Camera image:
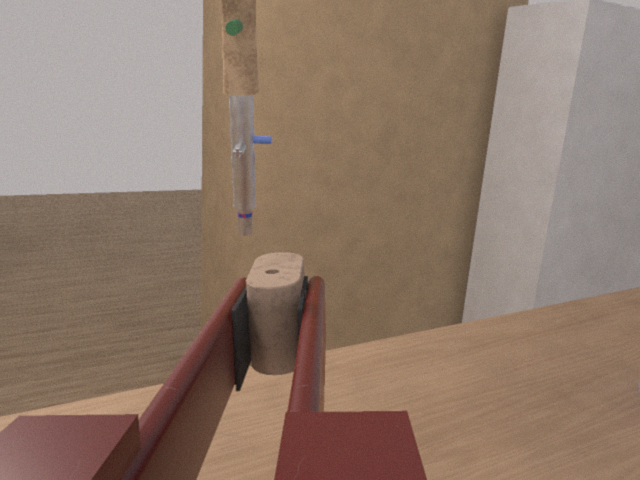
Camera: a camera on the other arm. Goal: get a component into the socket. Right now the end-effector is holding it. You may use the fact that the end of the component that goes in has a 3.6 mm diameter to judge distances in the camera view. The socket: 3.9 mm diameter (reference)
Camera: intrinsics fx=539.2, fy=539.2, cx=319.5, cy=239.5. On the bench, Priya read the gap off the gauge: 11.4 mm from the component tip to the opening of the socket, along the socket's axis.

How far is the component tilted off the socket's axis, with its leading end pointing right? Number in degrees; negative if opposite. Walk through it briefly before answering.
Leading end at (245, 232)
50 mm back along its center line: (238, 18)
If it were straight, that would be at (232, 20)
The difference has a component of 7.5 px right
At about 4.6 px/mm, that's 7.5 / 4.6 = 1.6 mm
Its back end leans asin(1.6 / 50) = 2° that way, so its leading end points left
Final answer: -2
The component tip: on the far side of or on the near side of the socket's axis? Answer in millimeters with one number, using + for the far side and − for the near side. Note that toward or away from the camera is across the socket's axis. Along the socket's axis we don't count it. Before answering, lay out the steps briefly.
Leading end at (245, 232), socket at (272, 271)
Gap along the axis ≈ 11.4 mm
Pushed straight in, it lands at (248, 275)
Its miss has a component of 2.6 px to the near side
Scale that way ≈ 1.21 px/mm
Offset = 2.6 / 1.21 = 2.1 mm
Final answer: -2.1
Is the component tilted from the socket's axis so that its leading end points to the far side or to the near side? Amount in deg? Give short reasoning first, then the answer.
If it were straight, the component would be seen about 76° from end-on
It's seen about 65° from end-on
Its back end leans 76 - 65 = 11° to the near side, so its leading end points to the far side
Final answer: Far side, 11°
